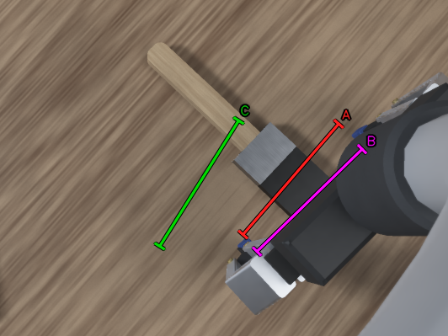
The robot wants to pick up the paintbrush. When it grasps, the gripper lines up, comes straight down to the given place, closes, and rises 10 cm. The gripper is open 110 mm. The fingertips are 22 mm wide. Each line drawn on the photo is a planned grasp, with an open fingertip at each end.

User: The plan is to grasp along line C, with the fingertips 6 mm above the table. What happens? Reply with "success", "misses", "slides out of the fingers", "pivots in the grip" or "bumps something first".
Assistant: bumps something first
